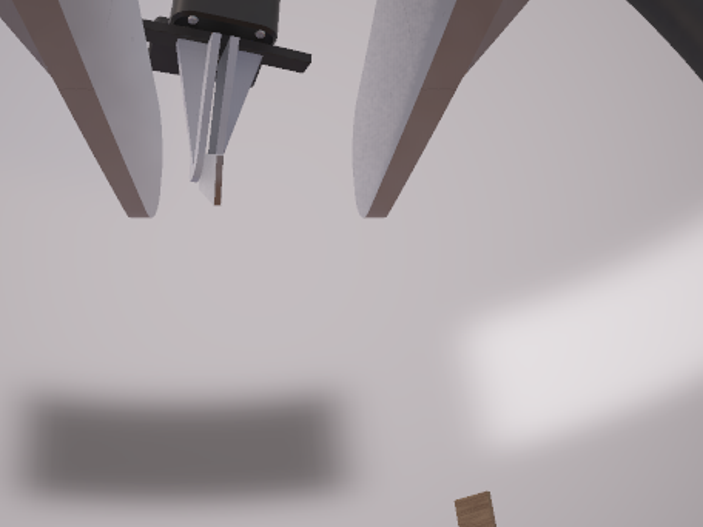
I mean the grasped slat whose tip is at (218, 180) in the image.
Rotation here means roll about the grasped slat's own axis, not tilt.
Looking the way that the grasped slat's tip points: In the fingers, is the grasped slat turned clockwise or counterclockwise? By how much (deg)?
clockwise, 7 degrees
